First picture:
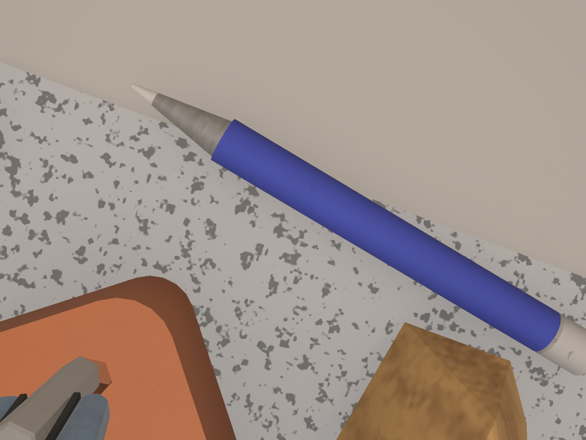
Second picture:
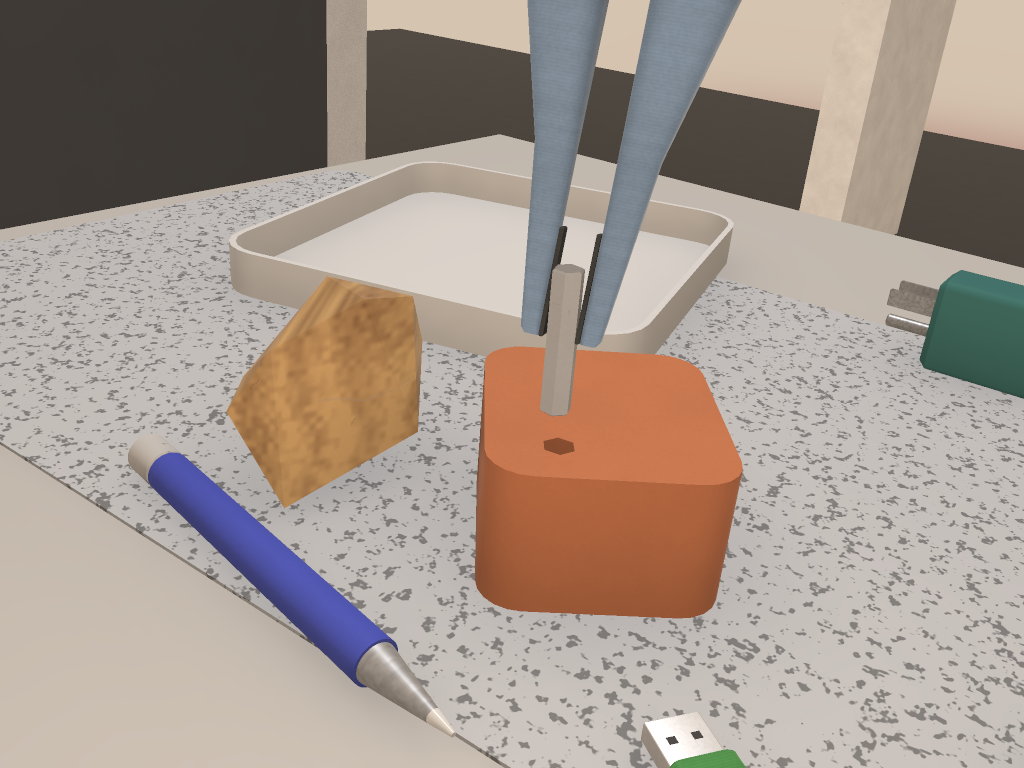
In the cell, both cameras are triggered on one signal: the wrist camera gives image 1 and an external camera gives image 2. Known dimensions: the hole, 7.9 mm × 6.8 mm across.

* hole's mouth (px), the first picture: (91, 377)
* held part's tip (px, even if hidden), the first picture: (81, 375)
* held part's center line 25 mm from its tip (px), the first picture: (31, 427)
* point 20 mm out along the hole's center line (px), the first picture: (58, 412)
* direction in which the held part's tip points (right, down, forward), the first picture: [-0.05, -0.04, 1.00]
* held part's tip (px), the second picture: (555, 410)
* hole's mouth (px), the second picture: (558, 446)
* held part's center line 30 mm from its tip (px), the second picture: (567, 280)
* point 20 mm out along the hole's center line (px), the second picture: (567, 366)
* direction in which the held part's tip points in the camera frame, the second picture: [-0.07, 0.90, 0.43]
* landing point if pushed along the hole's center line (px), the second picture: (550, 451)
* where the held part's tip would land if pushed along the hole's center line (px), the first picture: (97, 360)
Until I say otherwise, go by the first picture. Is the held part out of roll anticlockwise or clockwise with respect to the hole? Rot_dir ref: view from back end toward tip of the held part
clockwise
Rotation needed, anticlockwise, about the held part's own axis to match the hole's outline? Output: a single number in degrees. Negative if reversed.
16
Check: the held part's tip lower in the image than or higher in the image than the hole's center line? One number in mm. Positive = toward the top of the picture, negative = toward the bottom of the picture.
3
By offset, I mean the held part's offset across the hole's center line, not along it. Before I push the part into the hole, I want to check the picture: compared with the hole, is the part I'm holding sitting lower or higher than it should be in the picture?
higher
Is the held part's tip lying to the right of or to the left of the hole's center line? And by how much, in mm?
right, 1 mm
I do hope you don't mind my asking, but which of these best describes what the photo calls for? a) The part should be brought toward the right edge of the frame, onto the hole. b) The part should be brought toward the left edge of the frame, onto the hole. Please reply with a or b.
b
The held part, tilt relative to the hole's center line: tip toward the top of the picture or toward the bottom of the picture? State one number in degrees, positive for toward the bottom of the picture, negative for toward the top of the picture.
-1
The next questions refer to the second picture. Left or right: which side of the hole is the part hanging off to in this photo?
left
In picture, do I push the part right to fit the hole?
Yes
